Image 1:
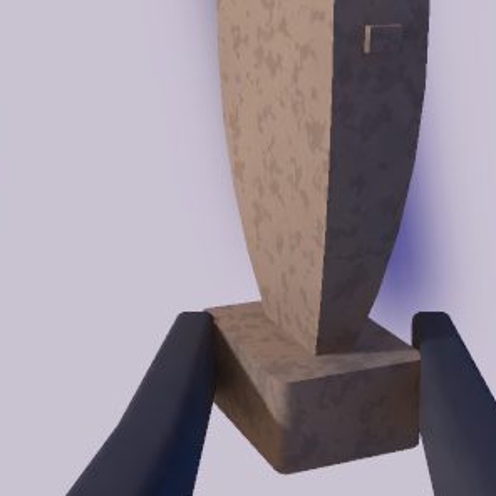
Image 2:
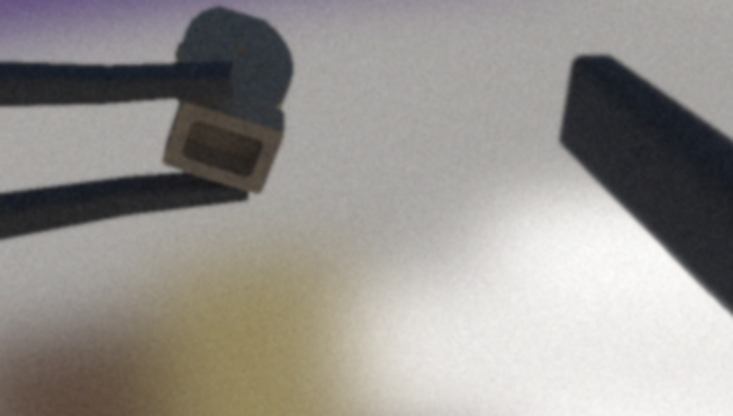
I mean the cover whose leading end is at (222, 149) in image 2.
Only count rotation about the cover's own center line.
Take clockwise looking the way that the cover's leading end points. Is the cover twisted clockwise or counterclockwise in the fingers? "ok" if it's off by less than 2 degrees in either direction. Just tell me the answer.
counterclockwise

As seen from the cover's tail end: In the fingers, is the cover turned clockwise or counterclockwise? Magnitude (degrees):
counterclockwise, 25.3 degrees

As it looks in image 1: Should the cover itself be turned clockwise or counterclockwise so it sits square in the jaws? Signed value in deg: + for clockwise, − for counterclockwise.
25.3
